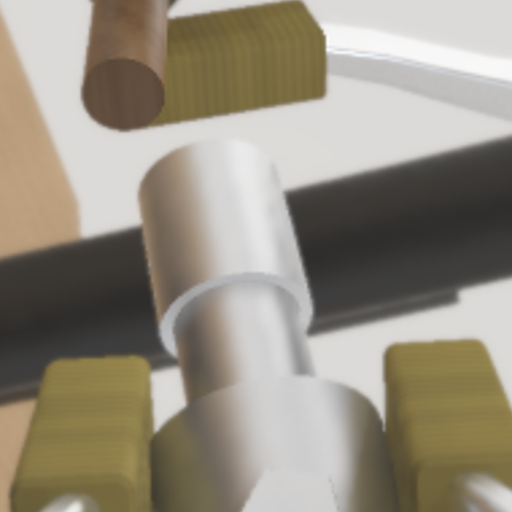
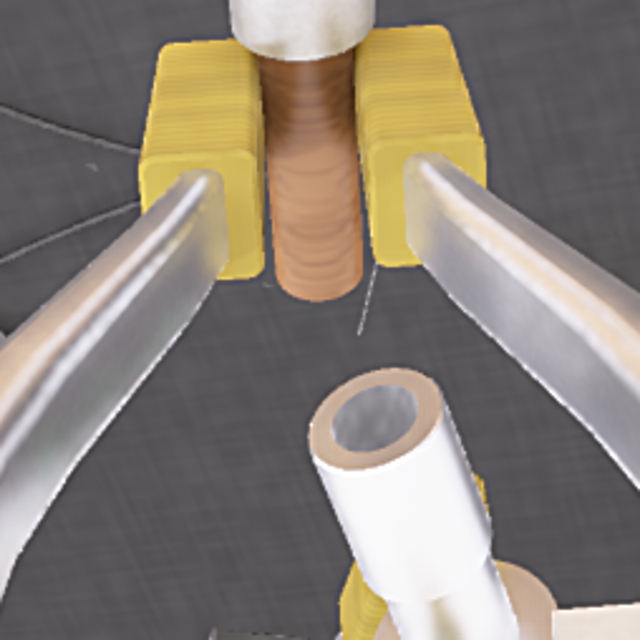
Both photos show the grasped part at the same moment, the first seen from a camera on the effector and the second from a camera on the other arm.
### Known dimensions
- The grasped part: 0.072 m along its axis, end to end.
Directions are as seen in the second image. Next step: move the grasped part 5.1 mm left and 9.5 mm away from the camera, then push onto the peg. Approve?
No. Tilt the grasped part's tail end 15.4 degrees left and 7.8 degrees away from the camera, pivoting on its leading end. Then make that move, and slide it straight on.
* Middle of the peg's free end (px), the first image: (122, 95)
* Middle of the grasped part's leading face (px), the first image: (208, 188)
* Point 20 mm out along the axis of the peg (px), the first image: (114, 187)
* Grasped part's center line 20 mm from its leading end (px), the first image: (238, 329)
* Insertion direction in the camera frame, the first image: [-0.03, -0.55, 0.84]
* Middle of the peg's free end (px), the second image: (319, 269)
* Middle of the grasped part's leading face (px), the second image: (374, 417)
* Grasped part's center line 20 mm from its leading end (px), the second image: (427, 550)
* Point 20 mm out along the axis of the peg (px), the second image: (328, 396)
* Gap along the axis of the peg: 13.3 mm
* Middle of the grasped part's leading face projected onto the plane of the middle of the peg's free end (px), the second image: (370, 329)
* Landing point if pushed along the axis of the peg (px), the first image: (207, 127)
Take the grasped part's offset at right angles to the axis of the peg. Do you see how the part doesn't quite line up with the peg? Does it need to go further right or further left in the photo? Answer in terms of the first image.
It needs to go further left.
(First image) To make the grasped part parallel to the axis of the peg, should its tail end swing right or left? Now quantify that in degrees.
9.5 degrees left
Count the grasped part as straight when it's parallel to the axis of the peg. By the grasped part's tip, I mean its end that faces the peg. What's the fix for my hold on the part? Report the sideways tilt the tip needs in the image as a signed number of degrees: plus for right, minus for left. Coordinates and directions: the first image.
9.5°
